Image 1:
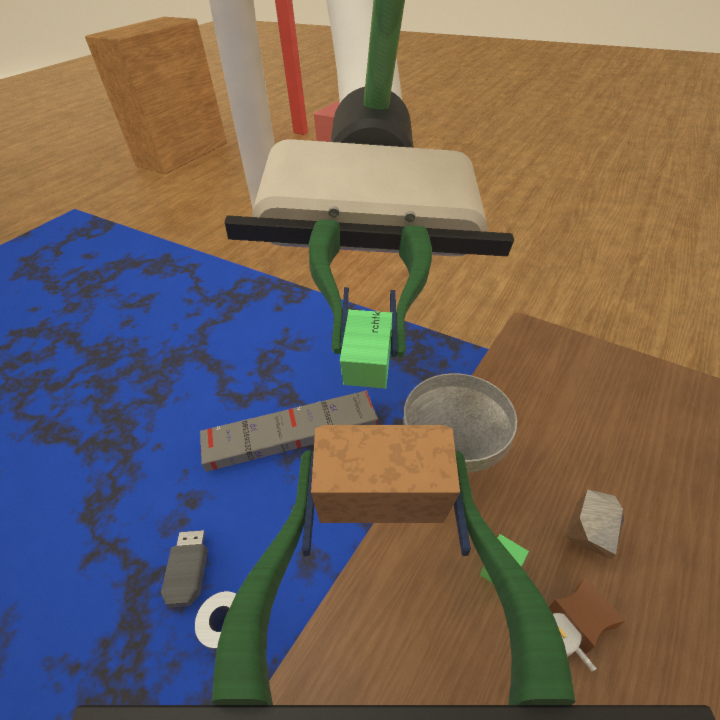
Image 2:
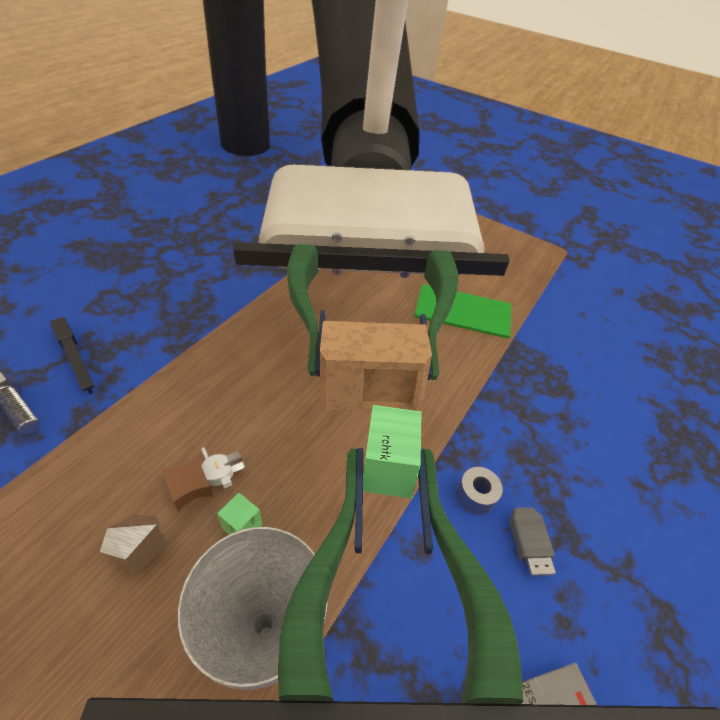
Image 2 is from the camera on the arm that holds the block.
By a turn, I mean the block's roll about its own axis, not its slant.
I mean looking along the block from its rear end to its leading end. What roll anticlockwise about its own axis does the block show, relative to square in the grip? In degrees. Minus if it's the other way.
-5

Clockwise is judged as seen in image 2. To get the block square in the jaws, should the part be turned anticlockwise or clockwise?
Anticlockwise

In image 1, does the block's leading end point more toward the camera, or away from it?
Toward
